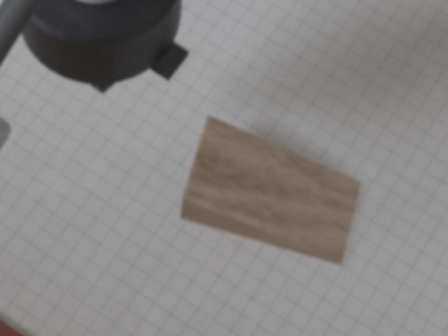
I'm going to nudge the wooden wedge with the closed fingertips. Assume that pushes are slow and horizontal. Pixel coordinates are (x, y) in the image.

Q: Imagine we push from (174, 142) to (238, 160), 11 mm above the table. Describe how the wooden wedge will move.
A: It slides, and turns clockwise by about 25° (seen from above).

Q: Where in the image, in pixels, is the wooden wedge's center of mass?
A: (249, 187)
